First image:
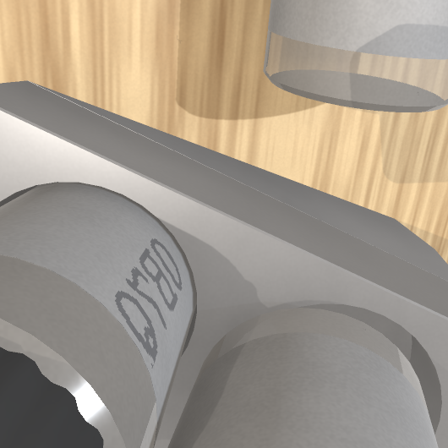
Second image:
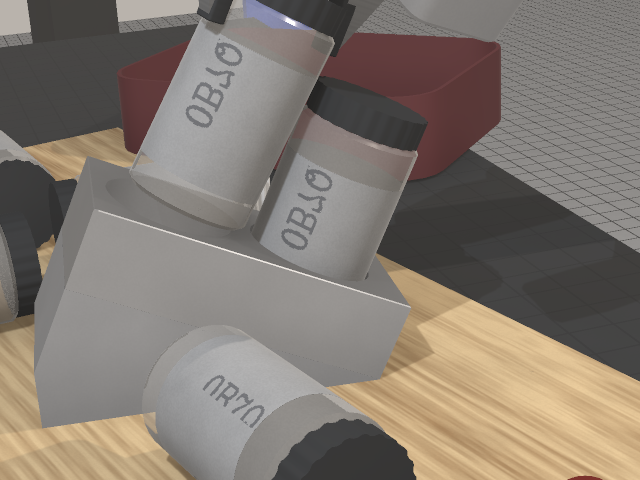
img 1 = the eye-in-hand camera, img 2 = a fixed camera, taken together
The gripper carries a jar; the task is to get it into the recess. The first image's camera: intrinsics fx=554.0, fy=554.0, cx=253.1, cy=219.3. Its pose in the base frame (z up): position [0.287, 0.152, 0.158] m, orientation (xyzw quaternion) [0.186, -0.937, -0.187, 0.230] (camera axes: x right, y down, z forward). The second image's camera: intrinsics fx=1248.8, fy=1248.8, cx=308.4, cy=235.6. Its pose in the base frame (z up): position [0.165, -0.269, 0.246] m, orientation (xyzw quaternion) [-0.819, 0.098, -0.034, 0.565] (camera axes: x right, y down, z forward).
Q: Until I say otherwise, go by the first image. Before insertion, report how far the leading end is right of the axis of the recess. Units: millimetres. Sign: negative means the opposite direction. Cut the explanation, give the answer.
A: -4.4
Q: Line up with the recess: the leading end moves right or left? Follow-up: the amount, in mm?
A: Right, 4.4 mm
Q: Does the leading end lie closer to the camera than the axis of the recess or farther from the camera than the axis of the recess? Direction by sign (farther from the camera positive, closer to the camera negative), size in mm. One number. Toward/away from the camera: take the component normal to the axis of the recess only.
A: -3.6
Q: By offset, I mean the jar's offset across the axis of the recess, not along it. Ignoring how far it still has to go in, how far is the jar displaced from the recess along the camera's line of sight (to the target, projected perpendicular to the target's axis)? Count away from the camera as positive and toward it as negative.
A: -3.6 mm
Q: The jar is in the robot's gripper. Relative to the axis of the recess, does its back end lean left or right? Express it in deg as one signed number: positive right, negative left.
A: -6
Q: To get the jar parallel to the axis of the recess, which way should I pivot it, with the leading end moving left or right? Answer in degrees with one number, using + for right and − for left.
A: -6
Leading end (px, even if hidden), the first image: (307, 407)
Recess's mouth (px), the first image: (326, 408)
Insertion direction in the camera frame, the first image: [0.03, -0.28, 0.96]
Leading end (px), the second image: (185, 202)
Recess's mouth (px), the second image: (169, 206)
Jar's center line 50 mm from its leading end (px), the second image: (238, 93)
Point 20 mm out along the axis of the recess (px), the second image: (185, 162)
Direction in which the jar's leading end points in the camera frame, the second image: [-0.44, 0.88, 0.18]
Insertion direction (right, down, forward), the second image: [-0.37, 0.89, 0.25]
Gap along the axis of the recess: 4.1 mm
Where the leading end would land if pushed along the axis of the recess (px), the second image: (182, 211)
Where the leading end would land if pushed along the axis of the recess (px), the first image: (306, 397)
